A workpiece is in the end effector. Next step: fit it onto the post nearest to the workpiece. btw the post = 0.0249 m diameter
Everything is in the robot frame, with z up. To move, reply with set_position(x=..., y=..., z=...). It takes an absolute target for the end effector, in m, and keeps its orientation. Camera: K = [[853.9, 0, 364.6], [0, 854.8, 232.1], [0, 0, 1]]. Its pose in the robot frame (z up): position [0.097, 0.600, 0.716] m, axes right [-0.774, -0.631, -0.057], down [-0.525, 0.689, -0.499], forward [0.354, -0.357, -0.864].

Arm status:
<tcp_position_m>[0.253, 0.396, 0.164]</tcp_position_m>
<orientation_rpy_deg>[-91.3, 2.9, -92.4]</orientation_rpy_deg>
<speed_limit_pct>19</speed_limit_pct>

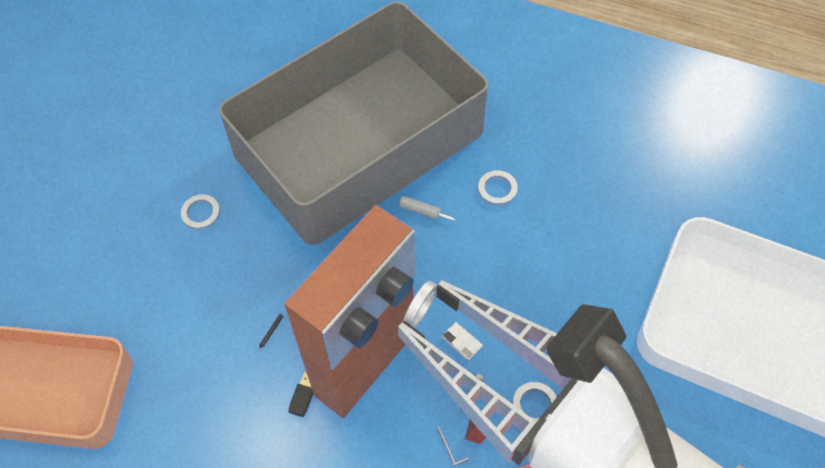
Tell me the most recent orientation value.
[-91.3, 2.9, -92.4]

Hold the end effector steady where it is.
set_position(x=0.253, y=0.396, z=0.164)
